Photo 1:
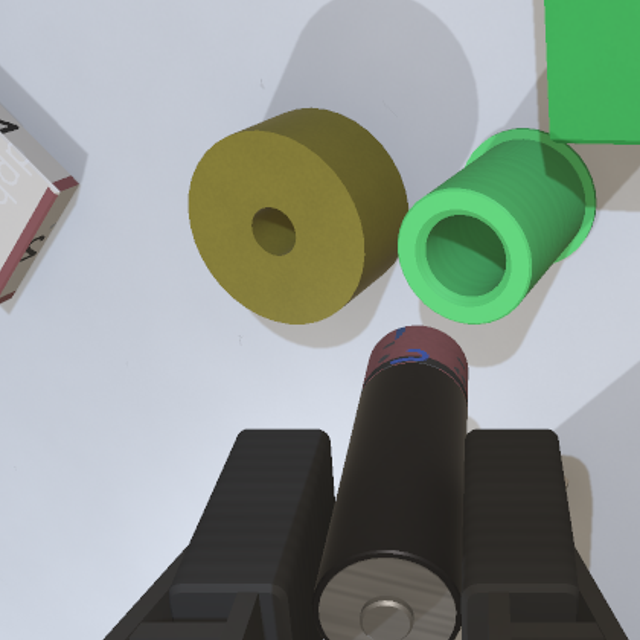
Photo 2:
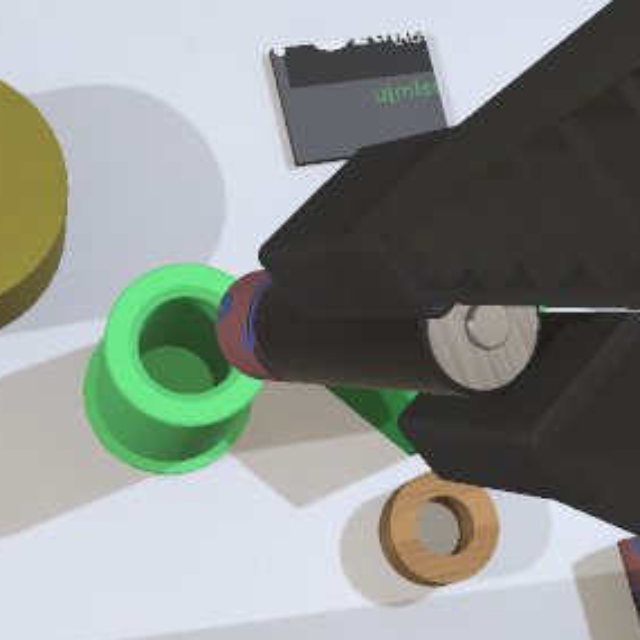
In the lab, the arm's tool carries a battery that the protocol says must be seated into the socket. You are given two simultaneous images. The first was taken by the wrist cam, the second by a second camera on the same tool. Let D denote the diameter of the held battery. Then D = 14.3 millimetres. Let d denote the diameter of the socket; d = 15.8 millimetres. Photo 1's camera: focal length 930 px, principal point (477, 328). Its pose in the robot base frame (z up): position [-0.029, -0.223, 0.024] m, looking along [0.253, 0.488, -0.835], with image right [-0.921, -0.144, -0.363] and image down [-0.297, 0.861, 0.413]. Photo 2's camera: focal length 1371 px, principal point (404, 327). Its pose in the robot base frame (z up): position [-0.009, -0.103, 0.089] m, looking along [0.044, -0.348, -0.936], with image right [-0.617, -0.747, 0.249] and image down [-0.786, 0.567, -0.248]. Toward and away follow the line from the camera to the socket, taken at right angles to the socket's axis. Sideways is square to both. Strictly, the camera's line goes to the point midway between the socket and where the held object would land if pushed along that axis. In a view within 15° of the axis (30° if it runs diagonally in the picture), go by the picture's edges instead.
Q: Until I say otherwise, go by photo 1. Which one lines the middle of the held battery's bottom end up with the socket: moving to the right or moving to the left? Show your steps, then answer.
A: Tip at (418, 369), socket at (462, 259)
Gap along the axis ≈ 38.9 mm
Pushed straight in, it lands at (509, 271)
Its miss has a component of 41.8 px to the right
Scale that way ≈ 5.6 px/mm
Offset = 41.8 / 5.6 = 7.5 mm
So: Left
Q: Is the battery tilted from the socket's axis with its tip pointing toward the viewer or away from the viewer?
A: Away
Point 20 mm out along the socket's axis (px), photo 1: (415, 302)
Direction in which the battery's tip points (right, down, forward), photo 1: [0.00, -0.42, 0.91]
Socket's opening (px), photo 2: (189, 343)
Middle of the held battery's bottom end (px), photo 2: (266, 324)
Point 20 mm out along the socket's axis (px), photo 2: (204, 309)
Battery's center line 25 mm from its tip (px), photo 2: (360, 324)
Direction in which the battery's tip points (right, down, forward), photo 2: [-0.51, 0.00, 0.86]
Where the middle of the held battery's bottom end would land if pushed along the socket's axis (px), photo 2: (227, 387)
